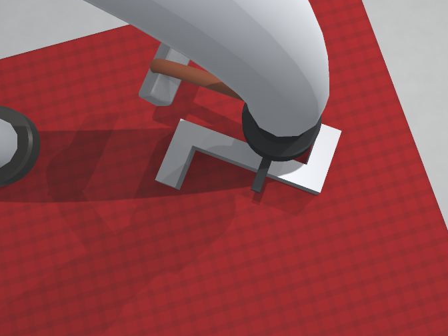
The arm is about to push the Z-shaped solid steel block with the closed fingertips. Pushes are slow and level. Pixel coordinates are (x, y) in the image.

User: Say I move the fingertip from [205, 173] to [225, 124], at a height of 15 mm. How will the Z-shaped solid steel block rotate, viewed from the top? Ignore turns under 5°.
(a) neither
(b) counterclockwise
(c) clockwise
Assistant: c
